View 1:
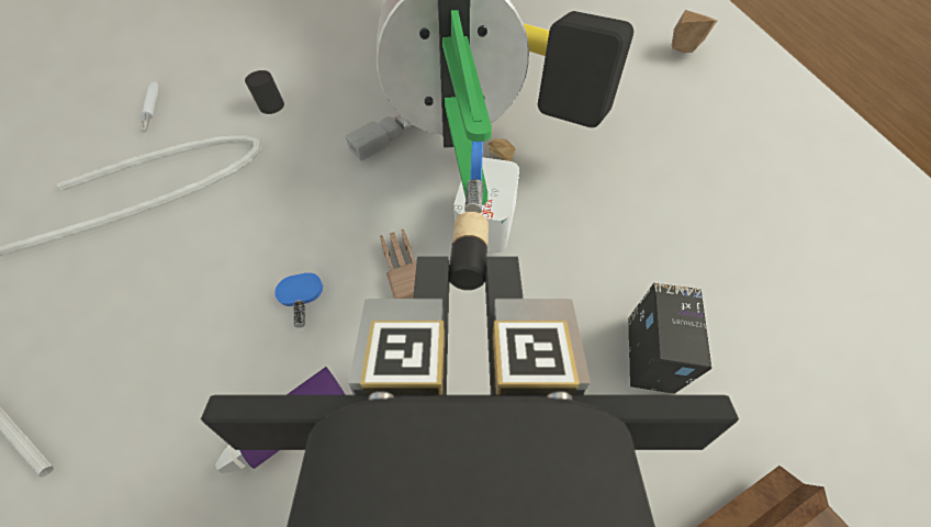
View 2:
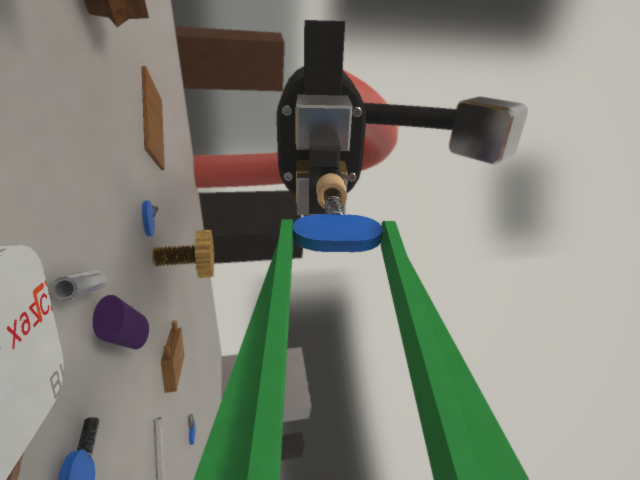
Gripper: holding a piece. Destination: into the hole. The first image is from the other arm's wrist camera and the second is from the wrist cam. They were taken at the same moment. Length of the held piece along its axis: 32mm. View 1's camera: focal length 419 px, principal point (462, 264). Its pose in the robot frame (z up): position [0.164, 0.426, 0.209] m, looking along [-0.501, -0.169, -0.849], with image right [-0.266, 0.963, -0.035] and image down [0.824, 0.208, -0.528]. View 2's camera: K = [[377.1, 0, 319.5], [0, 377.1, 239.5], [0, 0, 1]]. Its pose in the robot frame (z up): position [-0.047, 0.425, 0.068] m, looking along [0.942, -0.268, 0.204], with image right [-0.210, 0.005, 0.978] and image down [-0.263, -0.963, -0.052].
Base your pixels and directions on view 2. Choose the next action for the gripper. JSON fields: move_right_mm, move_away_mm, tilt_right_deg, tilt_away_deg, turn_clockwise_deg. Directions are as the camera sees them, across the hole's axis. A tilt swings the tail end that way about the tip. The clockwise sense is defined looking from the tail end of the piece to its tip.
{"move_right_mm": 0.0, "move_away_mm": 0.0, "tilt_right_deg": 0, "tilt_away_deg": 0, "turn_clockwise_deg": 0}
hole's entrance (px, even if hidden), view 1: (471, 223)
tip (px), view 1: (473, 210)
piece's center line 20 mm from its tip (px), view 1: (476, 175)
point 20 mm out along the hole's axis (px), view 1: (475, 186)
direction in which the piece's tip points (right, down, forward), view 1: [-0.08, 0.74, -0.67]
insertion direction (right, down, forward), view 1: [-0.08, 0.74, -0.67]
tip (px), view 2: (333, 203)
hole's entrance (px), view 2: (332, 197)
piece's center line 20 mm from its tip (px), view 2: (336, 228)
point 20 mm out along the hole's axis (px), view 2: (335, 219)
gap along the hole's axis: 7 mm
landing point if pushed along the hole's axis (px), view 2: (332, 197)
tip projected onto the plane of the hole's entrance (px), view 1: (471, 223)
